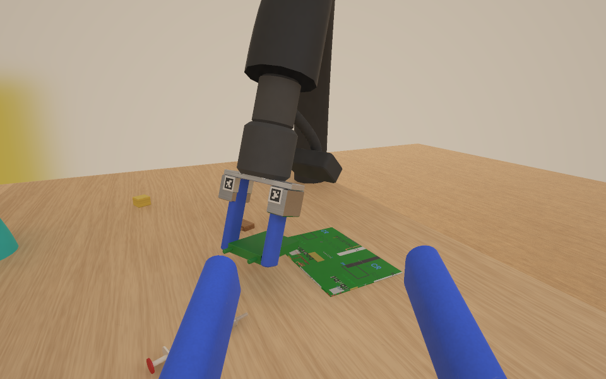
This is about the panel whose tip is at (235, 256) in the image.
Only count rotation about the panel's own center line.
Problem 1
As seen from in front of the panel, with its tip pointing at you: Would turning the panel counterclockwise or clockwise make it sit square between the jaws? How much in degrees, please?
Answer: 0.0°
